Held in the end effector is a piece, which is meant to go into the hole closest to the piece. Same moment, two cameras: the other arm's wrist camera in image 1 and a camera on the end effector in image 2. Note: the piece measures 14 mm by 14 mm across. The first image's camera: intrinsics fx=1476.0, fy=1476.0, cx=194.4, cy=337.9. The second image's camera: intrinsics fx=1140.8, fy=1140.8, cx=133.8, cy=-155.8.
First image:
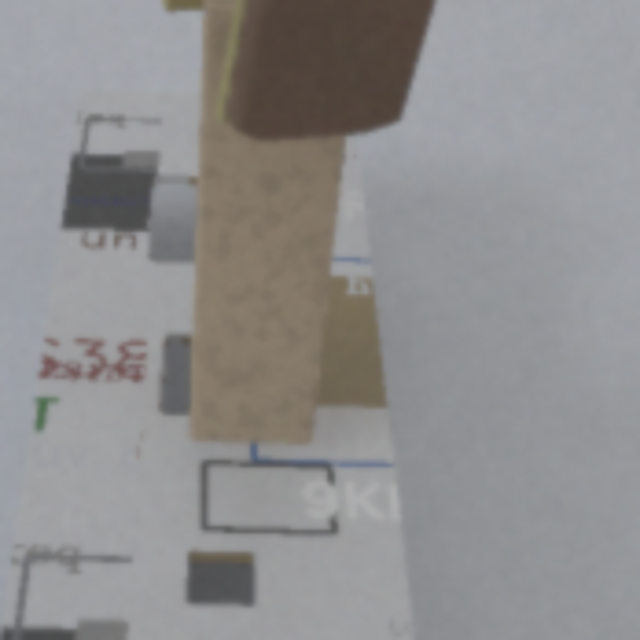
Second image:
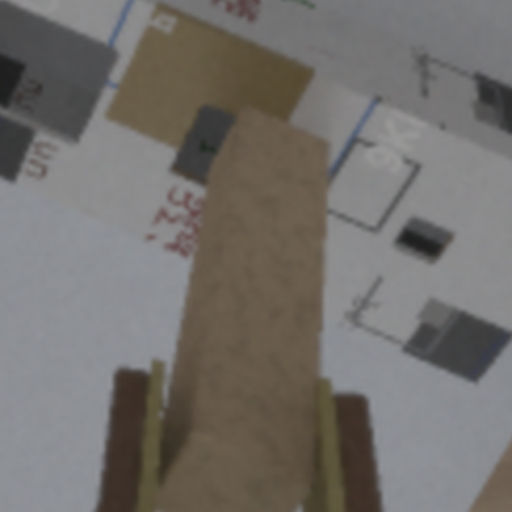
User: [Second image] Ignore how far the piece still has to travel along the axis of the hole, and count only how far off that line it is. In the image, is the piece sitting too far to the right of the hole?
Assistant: Yes
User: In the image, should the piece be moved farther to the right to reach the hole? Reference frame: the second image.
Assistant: No
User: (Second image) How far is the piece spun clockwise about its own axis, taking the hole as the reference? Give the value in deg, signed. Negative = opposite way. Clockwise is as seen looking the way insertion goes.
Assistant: 0
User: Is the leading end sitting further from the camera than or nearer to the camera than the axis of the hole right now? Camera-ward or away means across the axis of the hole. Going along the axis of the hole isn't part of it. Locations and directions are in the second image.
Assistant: Nearer
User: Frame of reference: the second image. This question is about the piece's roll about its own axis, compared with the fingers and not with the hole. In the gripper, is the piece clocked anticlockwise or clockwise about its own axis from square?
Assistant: Clockwise
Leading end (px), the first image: x=249, y=402
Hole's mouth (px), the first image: x=222, y=374
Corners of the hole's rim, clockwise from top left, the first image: x=164, y=333, x=281, y=337, x=284, y=418, x=160, y=414
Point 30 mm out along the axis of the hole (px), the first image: x=233, y=166
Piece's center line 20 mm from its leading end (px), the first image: x=259, y=268
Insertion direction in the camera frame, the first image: [-0.03, 0.76, 0.65]
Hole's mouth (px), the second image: x=229, y=157
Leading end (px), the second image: x=269, y=156
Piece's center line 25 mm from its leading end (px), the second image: x=254, y=282
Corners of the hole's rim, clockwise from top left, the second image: x=203, y=103, x=293, y=142, x=255, y=208, x=168, y=171
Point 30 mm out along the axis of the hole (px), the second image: x=203, y=311
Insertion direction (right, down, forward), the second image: [0.18, -0.41, 0.89]
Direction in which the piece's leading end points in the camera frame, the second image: [0.18, -0.41, 0.90]
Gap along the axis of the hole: 0.2 mm
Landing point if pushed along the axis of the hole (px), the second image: x=269, y=155
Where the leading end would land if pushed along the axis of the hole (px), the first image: x=249, y=403
